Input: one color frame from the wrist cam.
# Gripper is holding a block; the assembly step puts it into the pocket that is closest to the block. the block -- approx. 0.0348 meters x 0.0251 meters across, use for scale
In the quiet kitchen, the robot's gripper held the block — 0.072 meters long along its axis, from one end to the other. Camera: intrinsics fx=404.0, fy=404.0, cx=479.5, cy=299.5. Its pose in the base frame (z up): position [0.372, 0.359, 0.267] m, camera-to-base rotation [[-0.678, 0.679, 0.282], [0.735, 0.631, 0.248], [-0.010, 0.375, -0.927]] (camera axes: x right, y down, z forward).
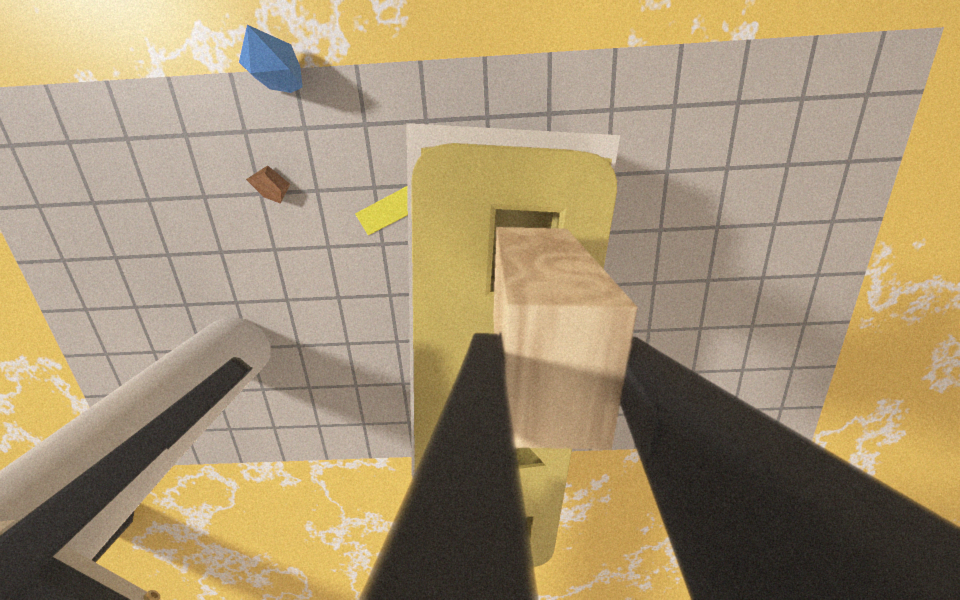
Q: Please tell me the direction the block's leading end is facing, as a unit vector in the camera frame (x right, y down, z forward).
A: [0.01, -0.38, 0.93]

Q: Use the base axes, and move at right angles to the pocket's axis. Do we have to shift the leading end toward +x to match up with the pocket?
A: no

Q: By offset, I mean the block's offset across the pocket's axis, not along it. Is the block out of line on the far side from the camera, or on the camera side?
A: On the far side from the camera, 1.7 mm.

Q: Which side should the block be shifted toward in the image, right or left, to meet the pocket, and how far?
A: Right, 0.8 mm

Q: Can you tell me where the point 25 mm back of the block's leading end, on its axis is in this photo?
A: [536, 298]

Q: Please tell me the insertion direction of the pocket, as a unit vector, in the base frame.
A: [0.00, 0.00, -1.00]

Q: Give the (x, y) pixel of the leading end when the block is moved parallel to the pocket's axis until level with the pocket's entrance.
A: [523, 258]

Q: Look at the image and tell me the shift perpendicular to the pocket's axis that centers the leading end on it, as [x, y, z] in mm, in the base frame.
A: [-1.5, -1.2, 0.0]

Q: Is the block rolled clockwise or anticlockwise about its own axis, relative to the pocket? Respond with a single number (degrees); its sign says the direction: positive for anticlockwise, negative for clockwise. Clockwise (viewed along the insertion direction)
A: 1.8

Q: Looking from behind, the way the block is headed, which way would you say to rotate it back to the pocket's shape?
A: Clockwise.

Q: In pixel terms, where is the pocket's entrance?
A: [524, 254]

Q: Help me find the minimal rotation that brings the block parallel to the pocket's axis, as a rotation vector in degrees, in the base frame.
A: [0, 0, 0]

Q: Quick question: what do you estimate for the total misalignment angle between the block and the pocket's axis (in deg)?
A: 0.0°
